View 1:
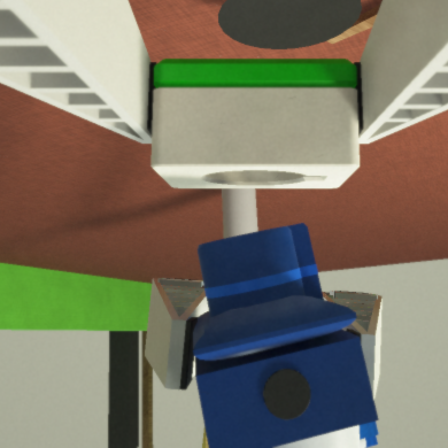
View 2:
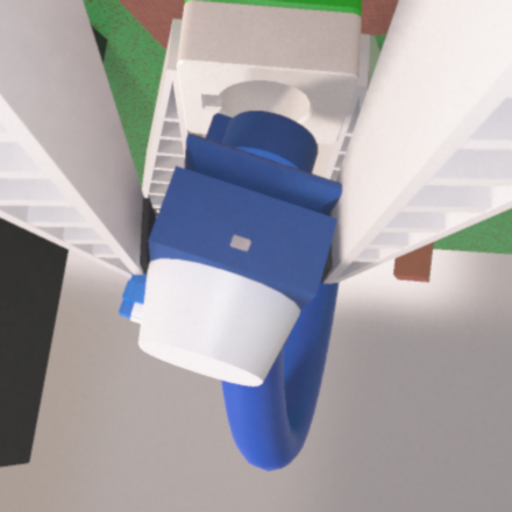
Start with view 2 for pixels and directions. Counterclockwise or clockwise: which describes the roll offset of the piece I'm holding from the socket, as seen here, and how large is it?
Clockwise, 6°.
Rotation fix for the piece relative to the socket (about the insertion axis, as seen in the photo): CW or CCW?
CCW
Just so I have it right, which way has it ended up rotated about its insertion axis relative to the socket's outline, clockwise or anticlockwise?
Clockwise
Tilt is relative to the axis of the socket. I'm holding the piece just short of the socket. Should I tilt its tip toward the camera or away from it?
Toward the camera.
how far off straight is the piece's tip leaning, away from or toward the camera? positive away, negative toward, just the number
+2°
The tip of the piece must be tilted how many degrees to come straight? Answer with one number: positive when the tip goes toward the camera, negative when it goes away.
+2°
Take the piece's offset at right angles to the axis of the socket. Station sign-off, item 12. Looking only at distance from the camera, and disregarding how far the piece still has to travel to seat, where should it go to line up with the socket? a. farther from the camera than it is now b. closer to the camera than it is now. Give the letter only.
a
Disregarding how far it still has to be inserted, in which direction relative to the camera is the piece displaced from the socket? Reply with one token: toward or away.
toward
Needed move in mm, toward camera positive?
-8.7 mm
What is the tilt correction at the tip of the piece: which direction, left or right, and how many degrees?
Left, 12°
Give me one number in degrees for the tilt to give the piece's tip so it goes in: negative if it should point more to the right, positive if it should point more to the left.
+12°
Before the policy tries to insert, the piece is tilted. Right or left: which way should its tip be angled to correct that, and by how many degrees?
Left, 12 degrees
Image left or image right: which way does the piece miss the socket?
Image right
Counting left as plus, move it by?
3.0 mm
